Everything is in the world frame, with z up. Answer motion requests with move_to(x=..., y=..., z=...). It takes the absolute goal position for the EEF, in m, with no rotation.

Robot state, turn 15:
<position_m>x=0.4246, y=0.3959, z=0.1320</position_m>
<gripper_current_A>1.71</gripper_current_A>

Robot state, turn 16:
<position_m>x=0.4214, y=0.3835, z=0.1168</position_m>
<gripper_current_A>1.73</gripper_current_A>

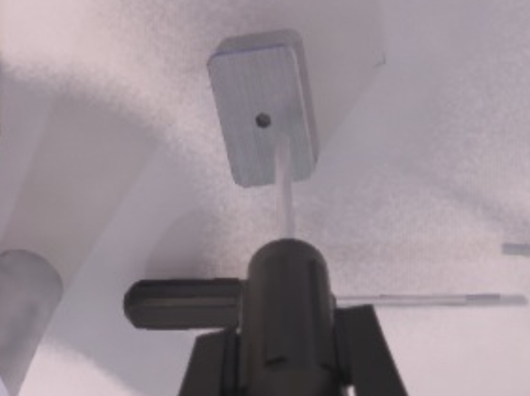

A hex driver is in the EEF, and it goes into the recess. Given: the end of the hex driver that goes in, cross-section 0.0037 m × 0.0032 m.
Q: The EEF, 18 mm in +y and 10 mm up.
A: move_to(x=0.4214, y=0.4015, z=0.1268)
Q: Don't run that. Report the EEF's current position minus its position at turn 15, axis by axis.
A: x=-0.0032, y=-0.0124, z=-0.0152
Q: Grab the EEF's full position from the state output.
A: x=0.4214, y=0.3835, z=0.1168
